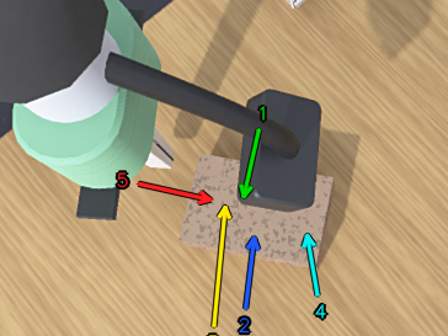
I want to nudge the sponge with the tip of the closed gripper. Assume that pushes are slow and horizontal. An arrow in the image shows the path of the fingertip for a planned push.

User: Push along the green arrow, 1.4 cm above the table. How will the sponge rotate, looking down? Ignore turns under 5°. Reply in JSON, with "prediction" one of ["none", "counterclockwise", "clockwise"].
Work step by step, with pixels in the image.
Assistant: The push goes from [258, 130] to [243, 196].
In the image, it goes mostly down.
The center of mass is at [259, 211].
The push's line passes left of the center of mass.
Pushing down, left of the center of mass, turns it counterclockwise.
Answer: {"prediction": "counterclockwise"}
